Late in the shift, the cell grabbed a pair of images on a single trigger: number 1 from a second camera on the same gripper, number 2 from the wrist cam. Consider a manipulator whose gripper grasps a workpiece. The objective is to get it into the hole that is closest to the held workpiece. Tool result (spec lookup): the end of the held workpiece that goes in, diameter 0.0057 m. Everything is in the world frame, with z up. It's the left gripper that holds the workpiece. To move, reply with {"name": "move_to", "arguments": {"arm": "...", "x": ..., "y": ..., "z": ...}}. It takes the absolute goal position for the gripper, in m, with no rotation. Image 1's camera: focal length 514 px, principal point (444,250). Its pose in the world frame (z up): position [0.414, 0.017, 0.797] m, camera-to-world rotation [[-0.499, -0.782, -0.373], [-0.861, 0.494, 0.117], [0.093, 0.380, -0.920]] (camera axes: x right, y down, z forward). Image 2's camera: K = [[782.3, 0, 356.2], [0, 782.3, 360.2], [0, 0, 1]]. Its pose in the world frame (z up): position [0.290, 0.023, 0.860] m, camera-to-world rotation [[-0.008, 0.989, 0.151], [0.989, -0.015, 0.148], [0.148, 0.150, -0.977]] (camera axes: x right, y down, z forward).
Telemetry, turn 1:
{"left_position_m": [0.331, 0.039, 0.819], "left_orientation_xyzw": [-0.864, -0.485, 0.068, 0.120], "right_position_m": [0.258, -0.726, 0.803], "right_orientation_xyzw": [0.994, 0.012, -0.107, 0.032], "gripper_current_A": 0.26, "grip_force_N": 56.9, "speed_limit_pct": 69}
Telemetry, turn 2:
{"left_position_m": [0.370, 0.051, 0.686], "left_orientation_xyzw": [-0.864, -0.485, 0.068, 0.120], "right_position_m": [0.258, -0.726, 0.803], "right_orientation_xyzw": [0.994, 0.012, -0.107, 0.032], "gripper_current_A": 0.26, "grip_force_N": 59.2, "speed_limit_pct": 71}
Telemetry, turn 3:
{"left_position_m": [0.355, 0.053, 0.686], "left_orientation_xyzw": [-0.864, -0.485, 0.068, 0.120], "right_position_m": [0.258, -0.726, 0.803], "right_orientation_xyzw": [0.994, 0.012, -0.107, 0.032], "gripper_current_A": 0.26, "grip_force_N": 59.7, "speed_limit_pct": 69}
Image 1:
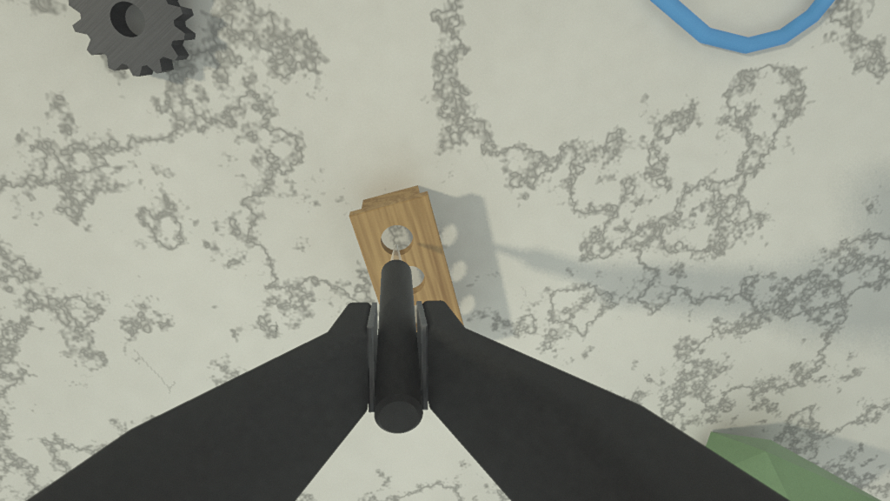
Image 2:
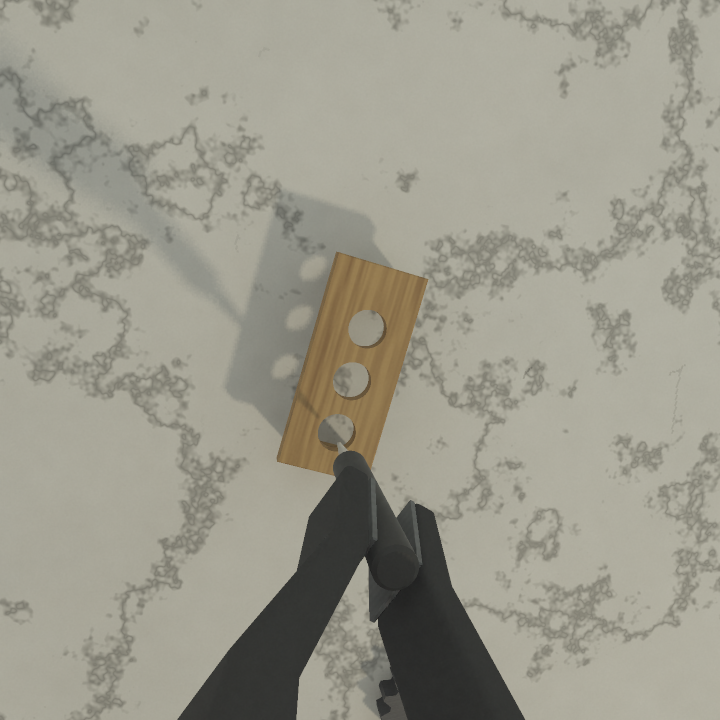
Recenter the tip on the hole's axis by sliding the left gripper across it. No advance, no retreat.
{"name": "move_to", "arguments": {"arm": "left", "x": 0.354, "y": 0.053, "z": 0.686}}
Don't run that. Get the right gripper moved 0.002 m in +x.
{"name": "move_to", "arguments": {"arm": "right", "x": 0.260, "y": -0.726, "z": 0.803}}
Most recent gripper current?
0.26 A
